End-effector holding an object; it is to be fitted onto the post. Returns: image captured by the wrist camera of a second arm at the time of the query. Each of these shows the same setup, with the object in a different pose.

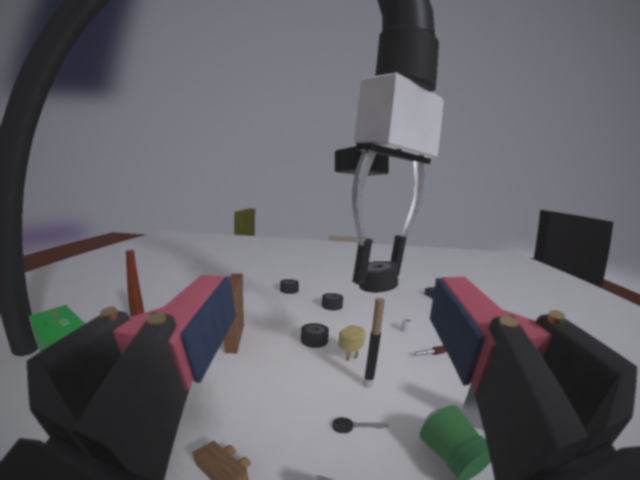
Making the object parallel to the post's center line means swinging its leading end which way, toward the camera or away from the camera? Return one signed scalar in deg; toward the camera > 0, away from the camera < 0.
+3
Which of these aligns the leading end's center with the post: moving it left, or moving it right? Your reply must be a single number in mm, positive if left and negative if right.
-3.0
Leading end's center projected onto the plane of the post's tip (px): [377, 298]
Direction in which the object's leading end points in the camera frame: [0.11, 0.98, 0.18]
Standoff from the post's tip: 13.3 mm

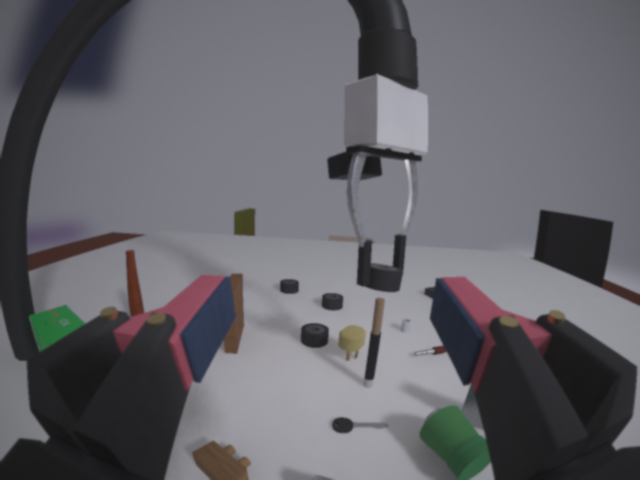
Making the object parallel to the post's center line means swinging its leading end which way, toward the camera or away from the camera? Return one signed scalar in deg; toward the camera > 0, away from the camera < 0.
-6
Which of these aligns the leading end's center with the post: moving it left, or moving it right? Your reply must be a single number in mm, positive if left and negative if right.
-1.4
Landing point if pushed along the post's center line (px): [378, 298]
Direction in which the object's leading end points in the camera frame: [-0.15, 0.98, 0.08]
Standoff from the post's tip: 12.6 mm

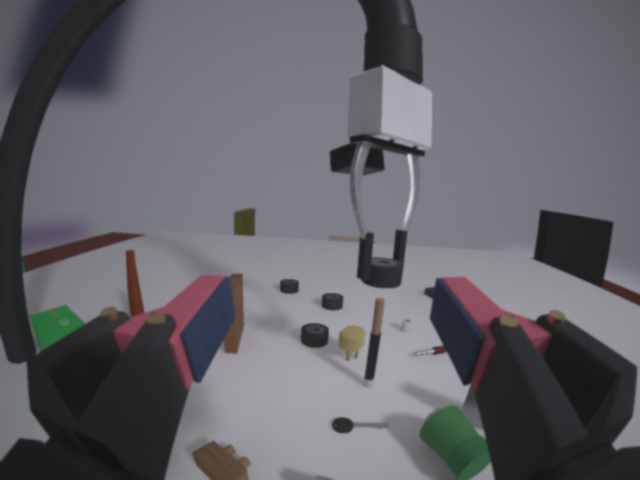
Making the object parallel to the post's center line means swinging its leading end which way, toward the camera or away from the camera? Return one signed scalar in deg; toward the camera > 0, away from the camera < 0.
0
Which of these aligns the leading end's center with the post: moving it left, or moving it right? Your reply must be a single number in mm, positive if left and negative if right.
-0.9
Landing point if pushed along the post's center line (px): [379, 300]
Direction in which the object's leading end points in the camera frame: [-0.06, 0.98, 0.17]
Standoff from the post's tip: 19.2 mm

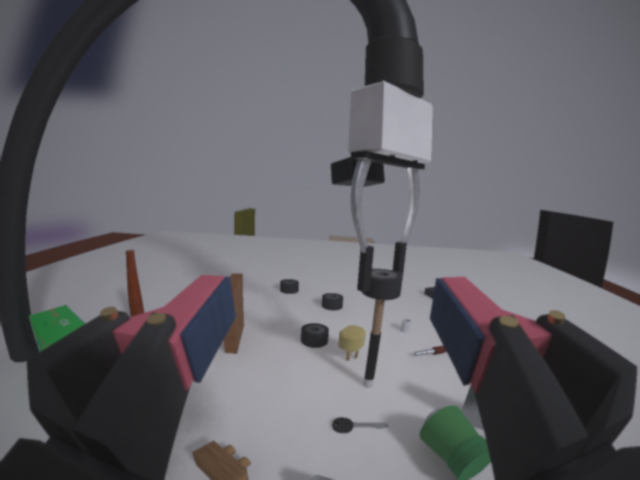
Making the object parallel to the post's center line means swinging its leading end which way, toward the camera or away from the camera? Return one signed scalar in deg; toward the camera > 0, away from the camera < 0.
0
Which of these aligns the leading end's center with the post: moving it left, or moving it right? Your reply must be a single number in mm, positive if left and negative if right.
0.0
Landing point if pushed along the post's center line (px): [380, 299]
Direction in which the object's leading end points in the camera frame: [-0.06, 0.98, 0.17]
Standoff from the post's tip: 6.4 mm

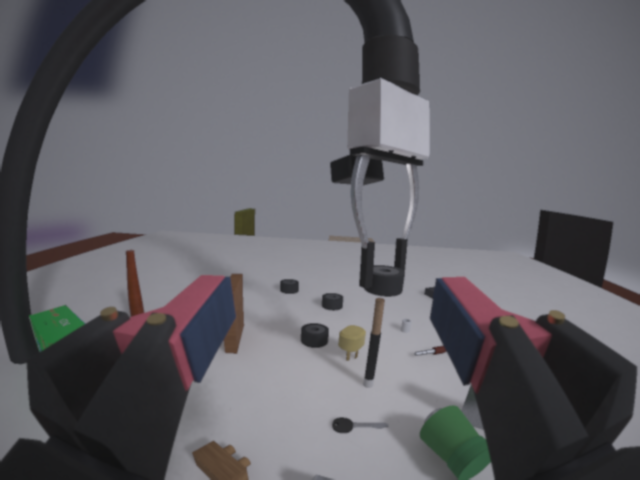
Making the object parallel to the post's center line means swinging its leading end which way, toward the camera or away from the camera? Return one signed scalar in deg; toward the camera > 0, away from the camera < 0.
+1
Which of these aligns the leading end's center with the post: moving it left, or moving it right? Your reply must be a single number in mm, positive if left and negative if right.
+1.5
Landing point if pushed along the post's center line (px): [381, 299]
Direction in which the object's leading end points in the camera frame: [-0.06, 0.98, 0.18]
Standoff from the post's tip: 10.1 mm

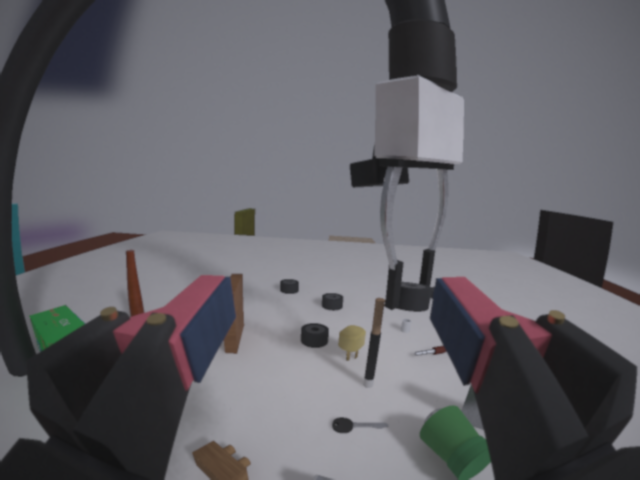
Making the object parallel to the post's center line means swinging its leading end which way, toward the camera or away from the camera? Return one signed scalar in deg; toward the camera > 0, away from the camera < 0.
-9
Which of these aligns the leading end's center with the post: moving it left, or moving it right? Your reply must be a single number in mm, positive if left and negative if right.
+27.4
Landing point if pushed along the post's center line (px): [407, 309]
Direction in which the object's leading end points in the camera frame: [-0.11, 0.99, 0.03]
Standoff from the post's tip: 3.1 mm

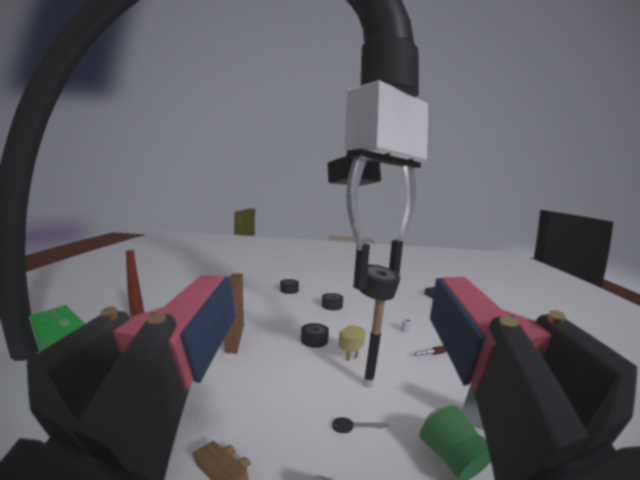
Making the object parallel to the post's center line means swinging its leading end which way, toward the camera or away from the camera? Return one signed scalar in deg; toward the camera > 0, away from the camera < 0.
+7
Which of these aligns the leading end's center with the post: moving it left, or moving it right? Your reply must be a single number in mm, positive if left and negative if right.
-5.2
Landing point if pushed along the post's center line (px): [375, 297]
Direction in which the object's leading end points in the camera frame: [-0.21, 0.93, 0.32]
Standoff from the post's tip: 7.7 mm

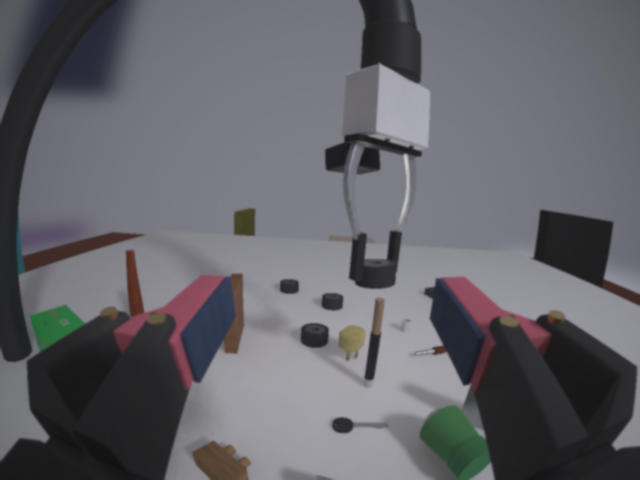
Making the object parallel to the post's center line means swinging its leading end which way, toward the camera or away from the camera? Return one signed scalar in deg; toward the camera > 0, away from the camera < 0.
-2
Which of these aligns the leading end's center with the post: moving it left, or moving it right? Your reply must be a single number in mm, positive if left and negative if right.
-6.7
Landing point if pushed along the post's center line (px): [373, 301]
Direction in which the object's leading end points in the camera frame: [0.02, 0.99, 0.12]
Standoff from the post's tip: 18.6 mm
